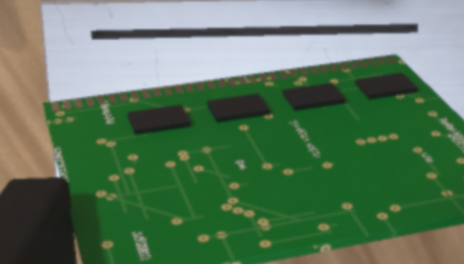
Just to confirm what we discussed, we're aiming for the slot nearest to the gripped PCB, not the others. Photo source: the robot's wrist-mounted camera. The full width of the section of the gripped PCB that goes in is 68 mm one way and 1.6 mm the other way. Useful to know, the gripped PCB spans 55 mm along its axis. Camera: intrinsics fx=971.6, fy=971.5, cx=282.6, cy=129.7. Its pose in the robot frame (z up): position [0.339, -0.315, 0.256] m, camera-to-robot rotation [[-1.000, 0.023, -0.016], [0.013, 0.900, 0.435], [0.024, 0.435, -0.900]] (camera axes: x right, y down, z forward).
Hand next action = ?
Swing the gripped PCB's back end 17° left and 12° toward the top of the picture, pivoting on its leading end. Shift the gripped PCB 4.8 mm right and 4.5 mm toward the top of the picture. Then push it straight in.

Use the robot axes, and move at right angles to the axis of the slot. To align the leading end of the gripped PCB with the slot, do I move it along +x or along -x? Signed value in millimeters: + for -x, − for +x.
4.9

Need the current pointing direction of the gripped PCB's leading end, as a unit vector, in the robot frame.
[0.29, -0.07, -0.95]

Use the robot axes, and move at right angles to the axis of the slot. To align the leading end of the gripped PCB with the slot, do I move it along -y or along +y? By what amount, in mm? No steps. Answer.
-y, 4.3 mm

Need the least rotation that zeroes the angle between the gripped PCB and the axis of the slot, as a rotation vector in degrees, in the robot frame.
[13, 17, 3]

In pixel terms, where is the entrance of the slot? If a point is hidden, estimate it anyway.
[255, 31]

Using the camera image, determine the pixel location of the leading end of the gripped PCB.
[228, 80]

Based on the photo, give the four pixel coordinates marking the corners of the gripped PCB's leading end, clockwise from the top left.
[49, 101], [389, 54], [389, 61], [50, 109]

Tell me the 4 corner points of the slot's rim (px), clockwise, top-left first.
[95, 30], [414, 23], [413, 33], [95, 39]

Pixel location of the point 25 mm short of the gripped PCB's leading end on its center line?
[269, 144]

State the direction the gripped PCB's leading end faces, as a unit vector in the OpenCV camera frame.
[-0.32, -0.47, 0.82]

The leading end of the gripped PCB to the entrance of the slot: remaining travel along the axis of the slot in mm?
Can't tell exactly from nearly end-on: roughly 10 to 31 mm. A side view would help.

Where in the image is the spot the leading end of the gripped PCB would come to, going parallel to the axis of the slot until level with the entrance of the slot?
[232, 52]
